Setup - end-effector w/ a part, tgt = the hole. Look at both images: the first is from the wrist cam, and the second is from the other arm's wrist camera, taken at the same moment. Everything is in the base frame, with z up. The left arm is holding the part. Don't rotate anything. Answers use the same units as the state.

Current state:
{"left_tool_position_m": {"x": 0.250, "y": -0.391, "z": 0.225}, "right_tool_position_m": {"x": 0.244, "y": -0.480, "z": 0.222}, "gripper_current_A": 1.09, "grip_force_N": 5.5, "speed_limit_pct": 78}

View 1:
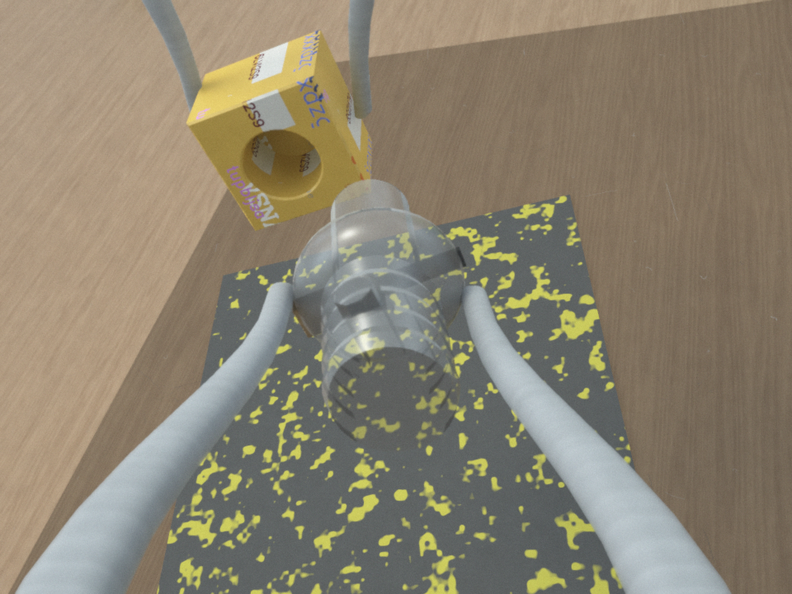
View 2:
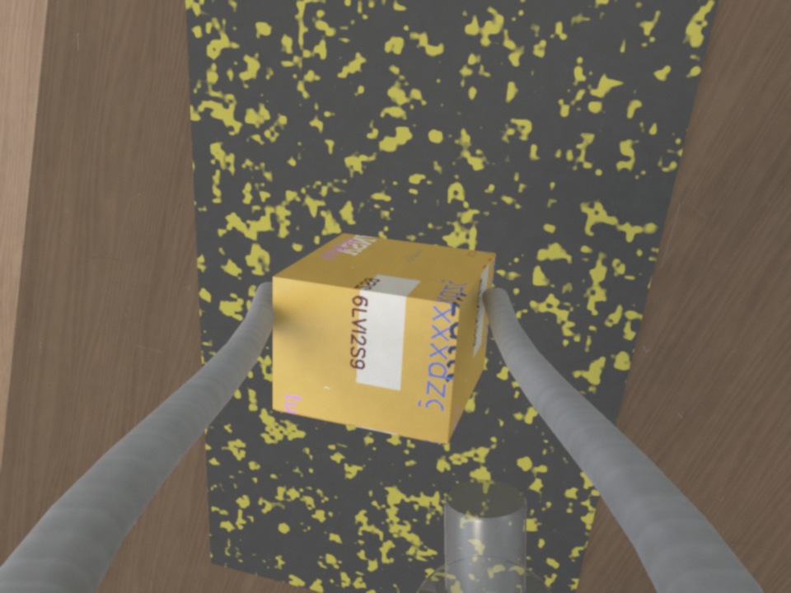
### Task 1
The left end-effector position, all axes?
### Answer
{"x": 0.250, "y": -0.391, "z": 0.225}
